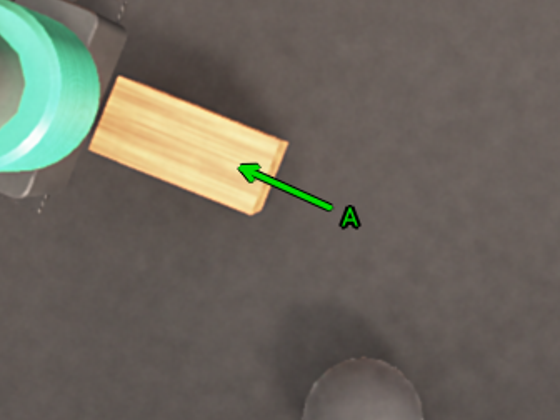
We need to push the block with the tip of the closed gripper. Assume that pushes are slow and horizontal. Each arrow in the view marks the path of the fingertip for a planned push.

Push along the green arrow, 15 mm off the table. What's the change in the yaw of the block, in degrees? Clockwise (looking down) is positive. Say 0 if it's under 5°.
0
